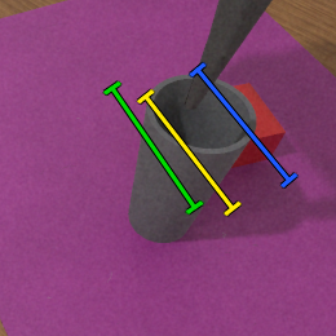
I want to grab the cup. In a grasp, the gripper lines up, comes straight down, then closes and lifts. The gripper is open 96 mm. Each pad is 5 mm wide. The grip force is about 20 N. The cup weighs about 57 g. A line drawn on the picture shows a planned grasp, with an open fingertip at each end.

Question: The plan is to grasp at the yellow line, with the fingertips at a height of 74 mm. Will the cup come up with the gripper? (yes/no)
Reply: yes
